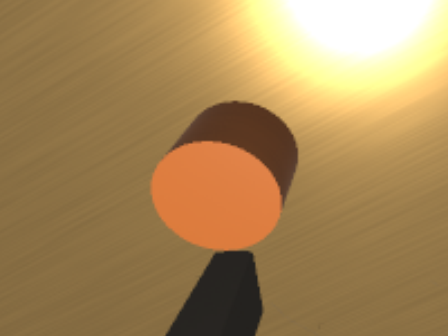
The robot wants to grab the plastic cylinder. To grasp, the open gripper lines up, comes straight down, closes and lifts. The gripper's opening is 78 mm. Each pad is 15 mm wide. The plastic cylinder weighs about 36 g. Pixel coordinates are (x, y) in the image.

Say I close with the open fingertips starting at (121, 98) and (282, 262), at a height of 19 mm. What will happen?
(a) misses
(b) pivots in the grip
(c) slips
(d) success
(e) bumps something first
d
